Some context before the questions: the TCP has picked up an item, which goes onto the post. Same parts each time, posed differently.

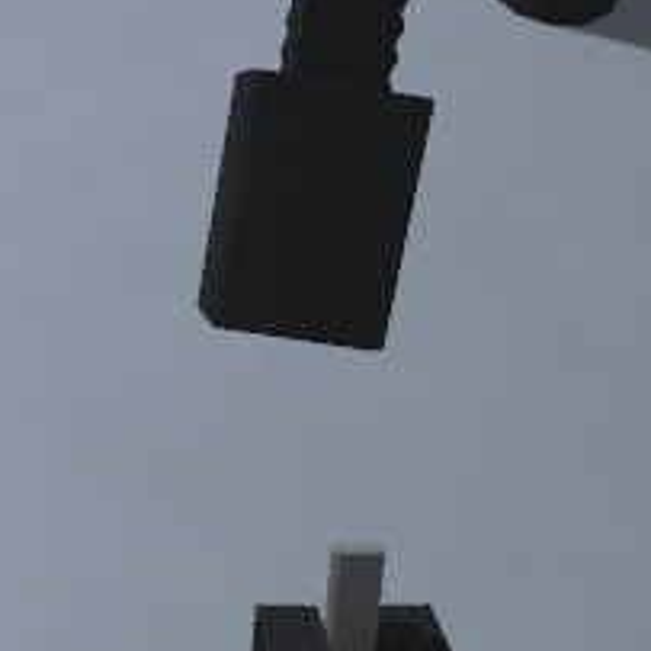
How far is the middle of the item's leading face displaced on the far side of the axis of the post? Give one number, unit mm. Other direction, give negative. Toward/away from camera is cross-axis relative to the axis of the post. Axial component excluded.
-8.3
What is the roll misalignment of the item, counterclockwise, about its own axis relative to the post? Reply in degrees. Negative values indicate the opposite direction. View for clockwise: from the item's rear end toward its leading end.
0
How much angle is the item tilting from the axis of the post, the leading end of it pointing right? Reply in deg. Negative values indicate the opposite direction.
-7
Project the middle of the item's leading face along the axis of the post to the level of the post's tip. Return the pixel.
(270, 575)
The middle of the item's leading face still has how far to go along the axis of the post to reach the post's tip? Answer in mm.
24.5 mm

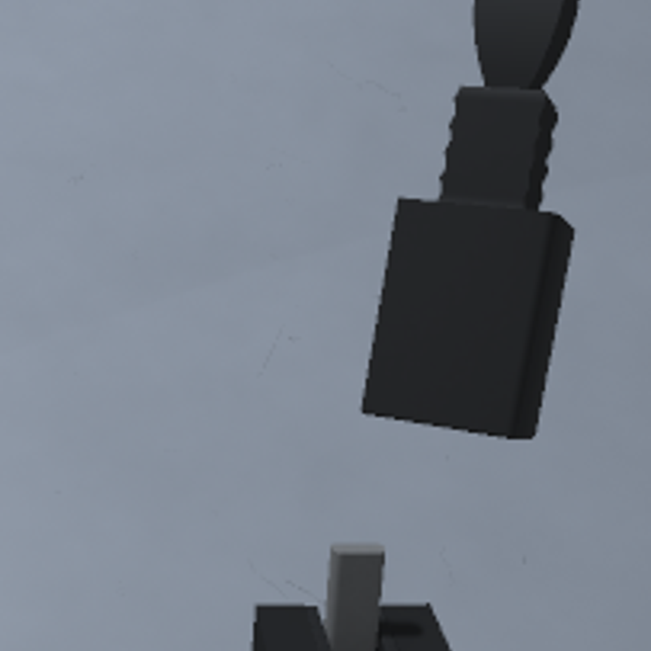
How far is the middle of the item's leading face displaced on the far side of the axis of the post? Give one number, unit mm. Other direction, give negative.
4.8
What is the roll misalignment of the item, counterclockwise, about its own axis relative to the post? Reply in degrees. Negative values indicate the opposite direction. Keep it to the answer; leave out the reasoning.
-31
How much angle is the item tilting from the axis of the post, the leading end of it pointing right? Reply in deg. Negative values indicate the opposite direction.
-4
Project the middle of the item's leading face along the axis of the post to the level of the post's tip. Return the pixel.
(436, 538)
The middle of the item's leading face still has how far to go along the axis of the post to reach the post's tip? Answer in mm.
12.4 mm

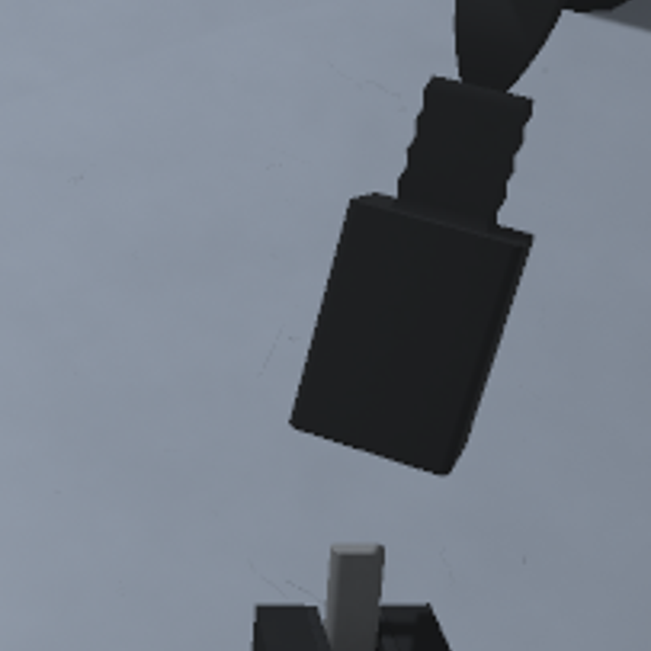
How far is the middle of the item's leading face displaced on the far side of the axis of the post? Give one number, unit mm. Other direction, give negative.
-4.4
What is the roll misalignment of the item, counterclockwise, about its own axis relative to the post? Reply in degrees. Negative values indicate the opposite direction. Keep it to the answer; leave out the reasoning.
-25
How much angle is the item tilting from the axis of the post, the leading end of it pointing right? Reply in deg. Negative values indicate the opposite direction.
-11
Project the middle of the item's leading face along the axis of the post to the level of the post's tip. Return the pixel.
(366, 566)
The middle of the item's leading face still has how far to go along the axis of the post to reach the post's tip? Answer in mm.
13.6 mm

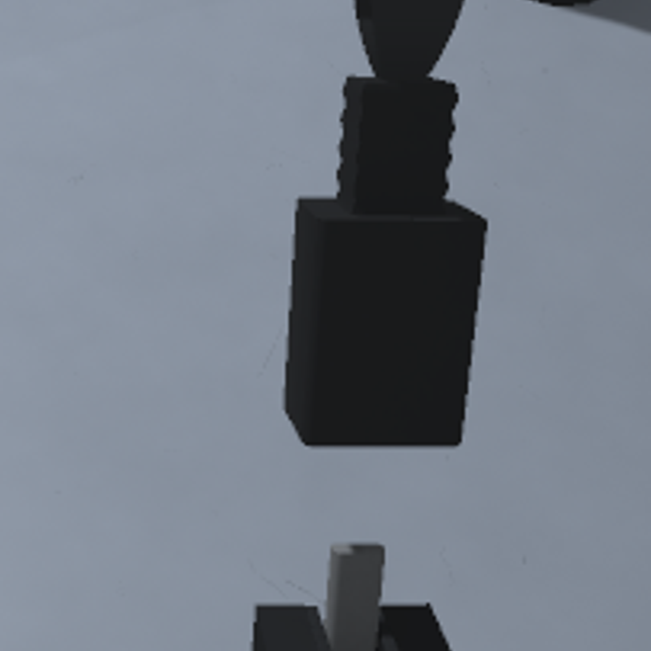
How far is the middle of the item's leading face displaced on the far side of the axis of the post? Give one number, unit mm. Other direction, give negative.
0.0
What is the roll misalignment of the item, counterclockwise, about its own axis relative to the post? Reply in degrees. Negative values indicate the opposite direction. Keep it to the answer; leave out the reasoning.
0
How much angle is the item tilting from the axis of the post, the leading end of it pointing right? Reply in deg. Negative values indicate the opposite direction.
0
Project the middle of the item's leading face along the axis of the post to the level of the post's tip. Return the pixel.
(358, 548)
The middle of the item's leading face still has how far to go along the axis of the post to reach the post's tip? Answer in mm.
13.1 mm

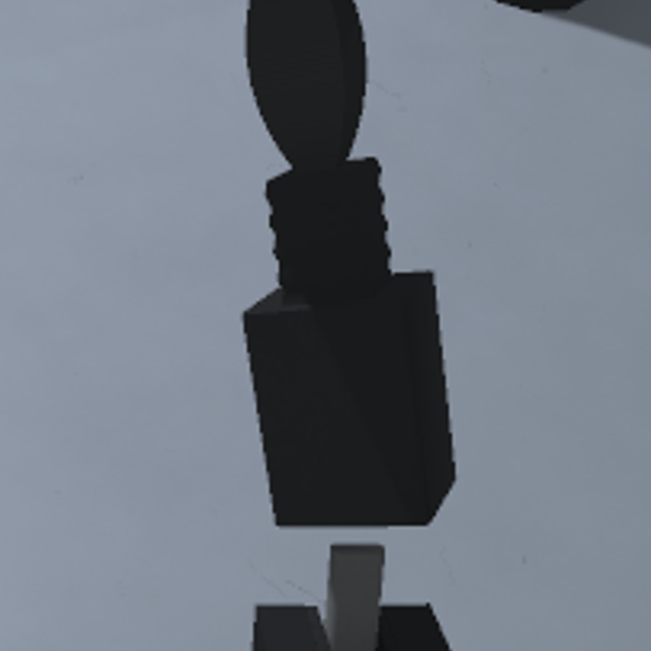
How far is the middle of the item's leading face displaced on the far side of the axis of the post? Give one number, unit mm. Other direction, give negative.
-3.0
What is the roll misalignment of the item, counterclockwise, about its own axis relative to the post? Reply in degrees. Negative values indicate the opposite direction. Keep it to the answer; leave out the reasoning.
-28
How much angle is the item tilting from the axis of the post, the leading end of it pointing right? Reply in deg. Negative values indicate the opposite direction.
12
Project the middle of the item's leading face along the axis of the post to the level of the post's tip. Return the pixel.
(361, 560)
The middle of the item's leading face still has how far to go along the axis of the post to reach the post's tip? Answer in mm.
6.2 mm
